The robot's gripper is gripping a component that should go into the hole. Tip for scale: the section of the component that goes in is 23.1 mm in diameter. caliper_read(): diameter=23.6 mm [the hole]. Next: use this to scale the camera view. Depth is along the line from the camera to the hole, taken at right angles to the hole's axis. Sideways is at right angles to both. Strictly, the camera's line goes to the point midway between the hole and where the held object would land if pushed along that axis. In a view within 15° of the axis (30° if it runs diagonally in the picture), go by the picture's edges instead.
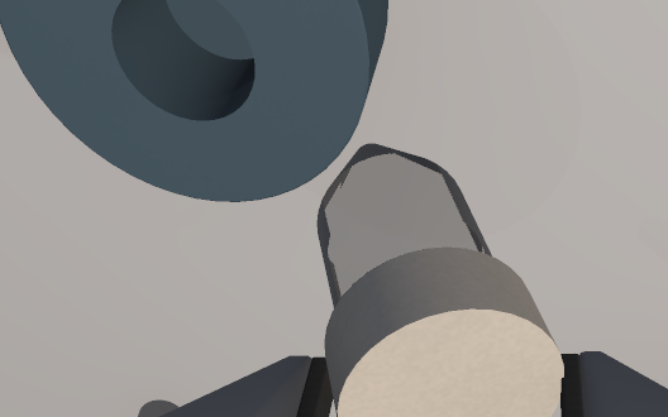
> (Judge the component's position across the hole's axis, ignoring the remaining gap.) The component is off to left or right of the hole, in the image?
Right

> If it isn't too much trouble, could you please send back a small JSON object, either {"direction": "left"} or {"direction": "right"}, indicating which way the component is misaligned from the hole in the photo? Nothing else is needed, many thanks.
{"direction": "right"}

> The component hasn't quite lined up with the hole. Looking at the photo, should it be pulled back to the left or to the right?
It should be pulled back to the left.

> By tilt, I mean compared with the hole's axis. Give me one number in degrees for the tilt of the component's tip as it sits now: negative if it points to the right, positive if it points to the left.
+14°

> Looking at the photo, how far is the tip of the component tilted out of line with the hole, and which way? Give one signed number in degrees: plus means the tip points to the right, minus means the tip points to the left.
-14°

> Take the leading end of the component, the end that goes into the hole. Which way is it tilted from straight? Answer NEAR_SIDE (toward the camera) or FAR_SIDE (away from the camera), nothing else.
FAR_SIDE
